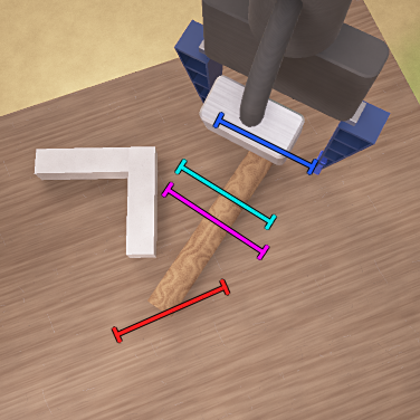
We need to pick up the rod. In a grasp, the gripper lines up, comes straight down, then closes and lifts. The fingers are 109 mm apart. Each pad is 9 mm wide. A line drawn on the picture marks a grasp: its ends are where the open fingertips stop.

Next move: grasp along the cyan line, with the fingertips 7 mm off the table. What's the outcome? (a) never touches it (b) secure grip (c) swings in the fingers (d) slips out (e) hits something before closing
b
